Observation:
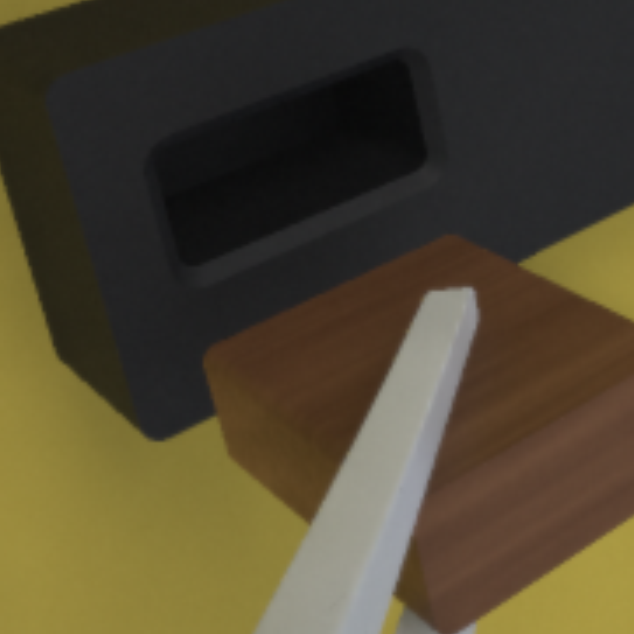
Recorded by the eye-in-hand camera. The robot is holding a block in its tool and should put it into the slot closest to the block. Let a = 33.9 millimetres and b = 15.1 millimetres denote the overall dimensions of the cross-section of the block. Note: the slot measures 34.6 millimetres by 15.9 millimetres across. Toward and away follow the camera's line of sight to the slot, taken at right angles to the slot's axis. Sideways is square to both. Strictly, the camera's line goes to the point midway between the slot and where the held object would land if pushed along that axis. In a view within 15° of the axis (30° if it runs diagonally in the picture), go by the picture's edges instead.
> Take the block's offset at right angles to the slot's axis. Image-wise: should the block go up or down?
Up

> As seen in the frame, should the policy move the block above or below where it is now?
Above
